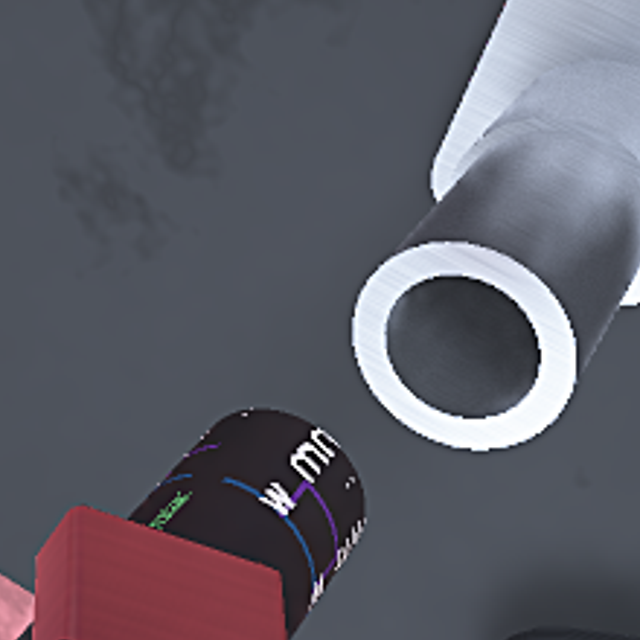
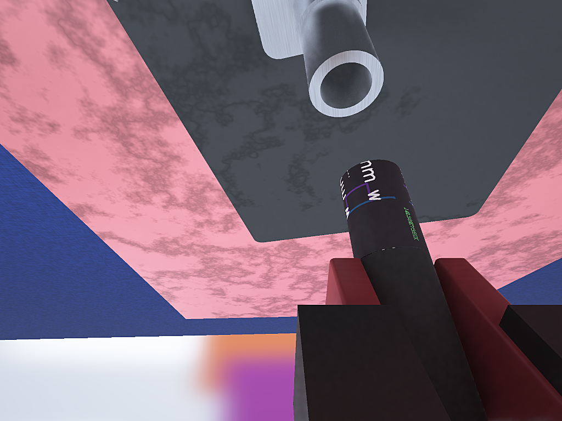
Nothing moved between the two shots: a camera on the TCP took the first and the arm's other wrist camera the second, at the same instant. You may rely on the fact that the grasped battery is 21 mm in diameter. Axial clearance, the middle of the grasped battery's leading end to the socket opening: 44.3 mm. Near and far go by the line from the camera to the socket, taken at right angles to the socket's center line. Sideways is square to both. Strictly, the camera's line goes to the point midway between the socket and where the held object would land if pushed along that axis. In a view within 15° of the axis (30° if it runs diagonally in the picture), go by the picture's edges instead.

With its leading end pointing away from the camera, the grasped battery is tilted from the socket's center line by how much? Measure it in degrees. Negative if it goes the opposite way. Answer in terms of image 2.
0

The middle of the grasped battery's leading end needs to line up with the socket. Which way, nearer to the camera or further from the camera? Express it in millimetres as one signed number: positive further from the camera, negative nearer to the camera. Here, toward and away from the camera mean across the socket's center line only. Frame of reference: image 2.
-8
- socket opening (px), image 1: (460, 348)
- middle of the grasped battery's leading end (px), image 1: (279, 488)
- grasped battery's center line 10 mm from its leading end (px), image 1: (243, 534)
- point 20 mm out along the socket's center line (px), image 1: (412, 415)
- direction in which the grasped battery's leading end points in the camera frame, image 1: [0.48, -0.41, 0.78]
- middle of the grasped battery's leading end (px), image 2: (369, 179)
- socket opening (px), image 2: (345, 87)
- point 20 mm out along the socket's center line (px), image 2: (354, 118)
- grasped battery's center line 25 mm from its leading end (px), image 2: (386, 241)
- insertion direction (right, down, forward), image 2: [-0.02, -0.83, 0.55]
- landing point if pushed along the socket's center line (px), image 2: (348, 101)
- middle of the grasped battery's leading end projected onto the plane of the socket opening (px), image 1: (406, 328)
